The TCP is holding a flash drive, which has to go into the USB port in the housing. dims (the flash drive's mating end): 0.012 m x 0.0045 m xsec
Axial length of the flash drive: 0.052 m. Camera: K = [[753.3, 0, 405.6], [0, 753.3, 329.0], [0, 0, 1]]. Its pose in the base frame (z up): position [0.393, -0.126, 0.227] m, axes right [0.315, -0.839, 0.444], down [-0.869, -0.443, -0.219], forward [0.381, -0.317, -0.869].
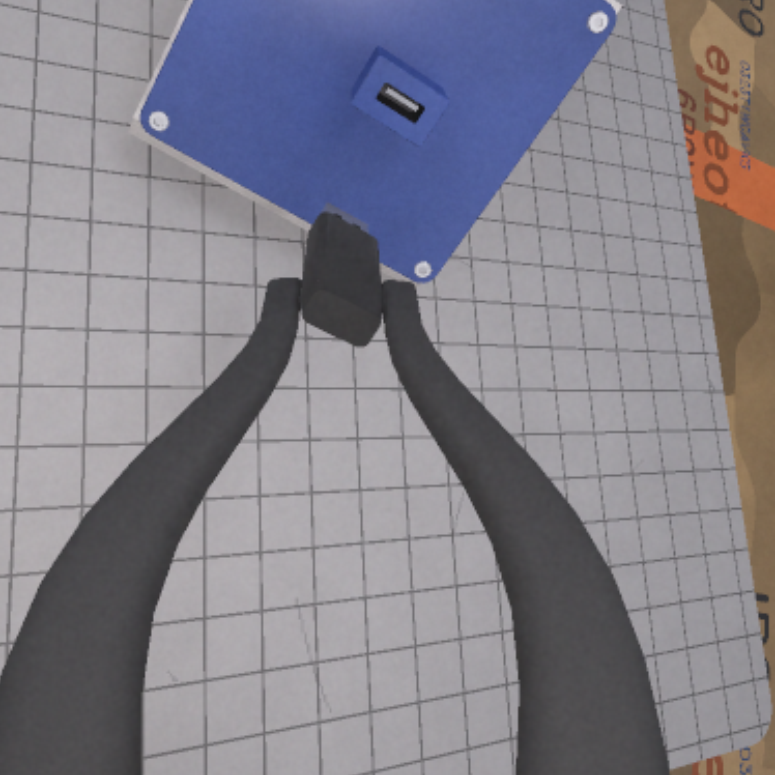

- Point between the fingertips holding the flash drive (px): (342, 286)
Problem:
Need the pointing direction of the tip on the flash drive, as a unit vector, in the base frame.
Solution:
[0.74, 0.00, -0.67]
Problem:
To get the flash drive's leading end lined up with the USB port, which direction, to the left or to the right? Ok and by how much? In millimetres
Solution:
Right, 17.4 mm
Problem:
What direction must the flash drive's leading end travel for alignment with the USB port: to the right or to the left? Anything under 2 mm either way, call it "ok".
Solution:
Right
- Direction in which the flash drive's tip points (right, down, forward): [-0.07, -0.50, 0.87]
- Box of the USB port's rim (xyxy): [374, 81, 426, 124]
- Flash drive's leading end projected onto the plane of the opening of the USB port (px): (344, 190)
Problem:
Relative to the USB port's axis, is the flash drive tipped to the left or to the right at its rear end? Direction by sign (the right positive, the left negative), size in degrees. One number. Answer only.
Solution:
0
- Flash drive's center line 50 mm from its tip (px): (341, 314)
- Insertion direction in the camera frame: [-0.07, -0.50, 0.87]
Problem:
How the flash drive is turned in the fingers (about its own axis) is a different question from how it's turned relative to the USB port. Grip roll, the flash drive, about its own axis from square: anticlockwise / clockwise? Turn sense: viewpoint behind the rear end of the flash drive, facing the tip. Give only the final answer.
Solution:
Clockwise
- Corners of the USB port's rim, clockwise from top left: (385, 81), (426, 107), (415, 124), (374, 98)
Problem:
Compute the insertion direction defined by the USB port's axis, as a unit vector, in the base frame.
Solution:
[0.74, 0.00, -0.67]
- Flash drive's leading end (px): (343, 220)
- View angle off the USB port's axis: 13 degrees
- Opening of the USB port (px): (400, 103)
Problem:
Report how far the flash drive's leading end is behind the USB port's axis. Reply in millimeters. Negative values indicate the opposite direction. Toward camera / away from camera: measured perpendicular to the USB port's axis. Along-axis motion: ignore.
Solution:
22.7
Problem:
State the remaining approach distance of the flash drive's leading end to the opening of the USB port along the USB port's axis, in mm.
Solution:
Hard to tell from nearly end-on: probably 10 to 32 mm. A look from the side would settle it.
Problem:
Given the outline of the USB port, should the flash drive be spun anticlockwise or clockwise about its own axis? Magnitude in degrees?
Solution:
Clockwise, 1 degree
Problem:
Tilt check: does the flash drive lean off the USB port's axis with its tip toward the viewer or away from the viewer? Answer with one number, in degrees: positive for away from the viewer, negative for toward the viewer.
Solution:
0
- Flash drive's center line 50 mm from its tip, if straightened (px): (341, 314)
